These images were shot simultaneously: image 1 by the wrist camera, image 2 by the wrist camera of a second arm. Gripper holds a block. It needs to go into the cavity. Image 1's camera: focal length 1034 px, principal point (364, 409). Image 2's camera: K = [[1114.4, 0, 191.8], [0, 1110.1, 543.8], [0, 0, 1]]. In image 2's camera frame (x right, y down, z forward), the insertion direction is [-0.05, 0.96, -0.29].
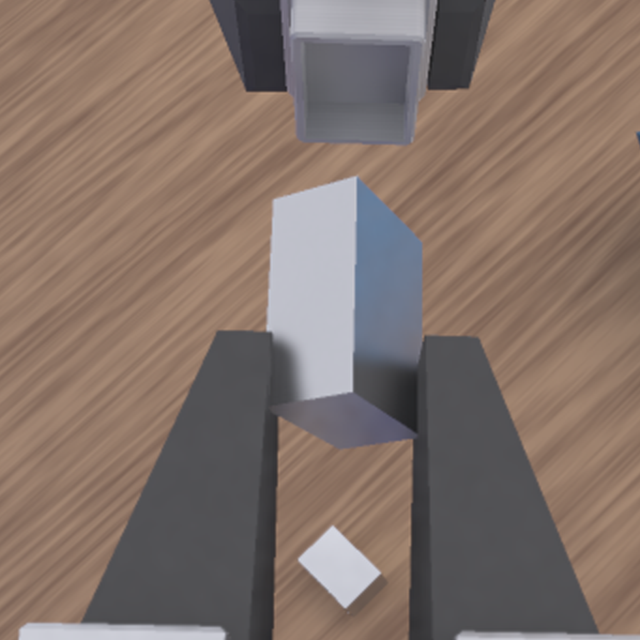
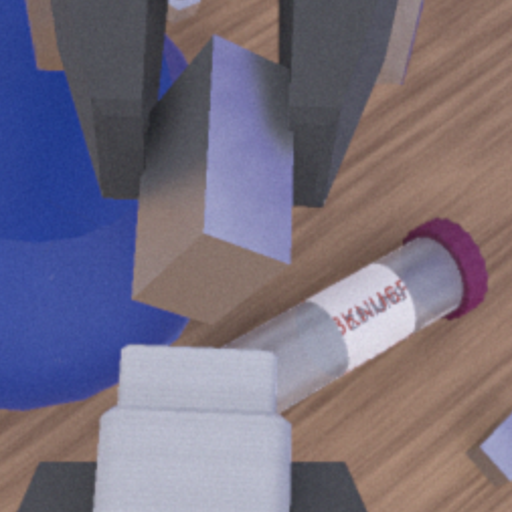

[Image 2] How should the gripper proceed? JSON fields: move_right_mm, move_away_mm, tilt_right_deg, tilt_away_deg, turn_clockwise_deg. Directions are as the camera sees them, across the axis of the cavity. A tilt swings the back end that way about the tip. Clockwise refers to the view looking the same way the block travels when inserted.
{"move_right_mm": -0.4, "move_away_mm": -3.7, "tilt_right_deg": 0, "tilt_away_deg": 0, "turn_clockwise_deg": 30}

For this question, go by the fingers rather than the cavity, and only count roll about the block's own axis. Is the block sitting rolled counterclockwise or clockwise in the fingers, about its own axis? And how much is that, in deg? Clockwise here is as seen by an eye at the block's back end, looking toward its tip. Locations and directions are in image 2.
29.7° counterclockwise
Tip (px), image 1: (350, 221)
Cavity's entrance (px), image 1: (356, 95)
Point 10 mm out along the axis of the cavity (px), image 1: (354, 167)
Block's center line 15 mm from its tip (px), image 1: (347, 338)
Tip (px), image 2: (208, 282)
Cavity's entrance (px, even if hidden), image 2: (199, 391)
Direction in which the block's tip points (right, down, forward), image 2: [-0.05, 0.95, -0.29]
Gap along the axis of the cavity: 15.0 mm
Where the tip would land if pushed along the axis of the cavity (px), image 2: (202, 405)
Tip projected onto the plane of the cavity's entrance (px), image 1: (353, 114)

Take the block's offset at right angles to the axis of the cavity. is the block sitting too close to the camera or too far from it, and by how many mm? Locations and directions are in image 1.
too far from the camera, 3.7 mm

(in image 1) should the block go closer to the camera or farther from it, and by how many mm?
closer to the camera, 3.7 mm
